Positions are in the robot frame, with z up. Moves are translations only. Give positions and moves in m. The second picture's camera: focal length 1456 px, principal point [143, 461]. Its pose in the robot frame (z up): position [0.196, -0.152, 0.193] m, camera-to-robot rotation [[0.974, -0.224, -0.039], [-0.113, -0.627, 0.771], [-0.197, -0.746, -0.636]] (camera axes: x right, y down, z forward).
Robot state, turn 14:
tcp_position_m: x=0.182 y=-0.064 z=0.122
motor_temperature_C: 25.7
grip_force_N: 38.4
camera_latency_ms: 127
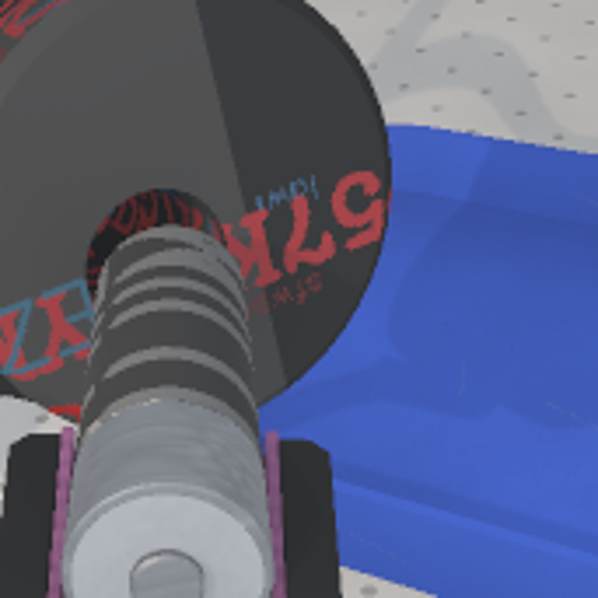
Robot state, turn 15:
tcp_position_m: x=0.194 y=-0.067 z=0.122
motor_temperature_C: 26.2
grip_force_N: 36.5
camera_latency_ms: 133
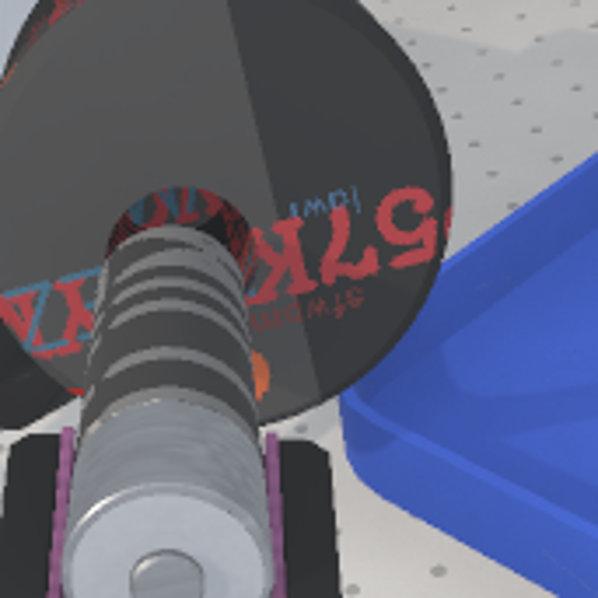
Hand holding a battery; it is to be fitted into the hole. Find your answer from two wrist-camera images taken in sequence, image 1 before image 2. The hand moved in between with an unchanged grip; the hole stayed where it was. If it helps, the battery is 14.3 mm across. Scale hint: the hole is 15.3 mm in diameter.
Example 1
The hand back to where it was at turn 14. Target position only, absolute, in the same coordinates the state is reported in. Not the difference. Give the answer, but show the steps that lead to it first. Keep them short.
Now at x=0.194 y=-0.067 z=0.122
Move by x=-0.012 y=0.003 z=0.000
x: 0.194 - 0.012 = 0.182
y: -0.067 + 0.003 = -0.064
z: 0.122 + 0.000 = 0.122
=> x=0.182 y=-0.064 z=0.122

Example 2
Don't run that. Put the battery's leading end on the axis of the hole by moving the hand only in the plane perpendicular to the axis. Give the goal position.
x=0.196 y=-0.067 z=0.123

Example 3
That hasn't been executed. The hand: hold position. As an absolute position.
x=0.194 y=-0.067 z=0.122
